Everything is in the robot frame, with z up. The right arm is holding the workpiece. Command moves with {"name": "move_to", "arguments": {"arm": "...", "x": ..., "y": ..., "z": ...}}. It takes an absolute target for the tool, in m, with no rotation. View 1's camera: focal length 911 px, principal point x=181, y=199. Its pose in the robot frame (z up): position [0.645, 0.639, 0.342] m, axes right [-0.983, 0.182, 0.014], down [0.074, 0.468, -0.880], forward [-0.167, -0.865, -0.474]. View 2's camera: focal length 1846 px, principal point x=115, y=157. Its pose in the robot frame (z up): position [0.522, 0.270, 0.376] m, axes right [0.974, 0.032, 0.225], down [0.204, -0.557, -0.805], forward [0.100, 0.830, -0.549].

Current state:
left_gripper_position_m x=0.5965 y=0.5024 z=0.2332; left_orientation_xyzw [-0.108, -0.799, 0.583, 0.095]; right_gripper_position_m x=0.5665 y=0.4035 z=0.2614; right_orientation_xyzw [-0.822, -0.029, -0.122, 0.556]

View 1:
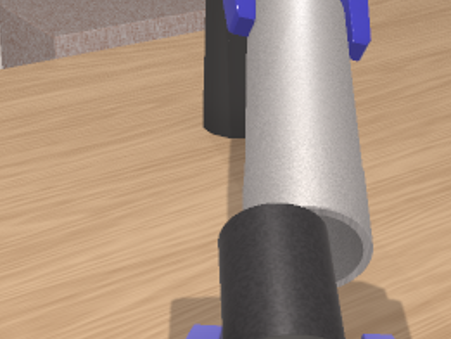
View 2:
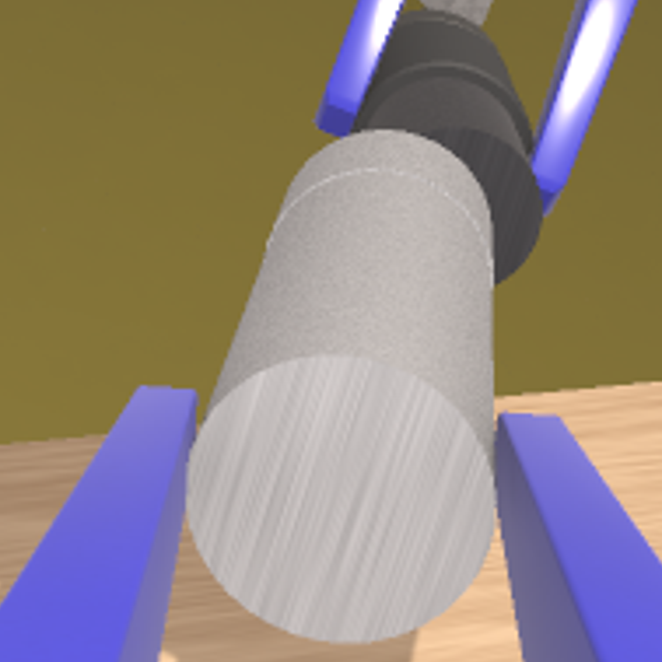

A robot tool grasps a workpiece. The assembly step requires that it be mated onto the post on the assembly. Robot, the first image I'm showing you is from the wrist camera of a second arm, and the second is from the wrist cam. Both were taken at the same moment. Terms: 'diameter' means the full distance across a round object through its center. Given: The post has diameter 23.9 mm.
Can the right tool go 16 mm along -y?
{"name": "move_to", "arguments": {"arm": "right", "x": 0.5665, "y": 0.3875, "z": 0.2614}}
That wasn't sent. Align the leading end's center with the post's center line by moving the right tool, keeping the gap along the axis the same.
{"name": "move_to", "arguments": {"arm": "right", "x": 0.5748, "y": 0.4037, "z": 0.2664}}
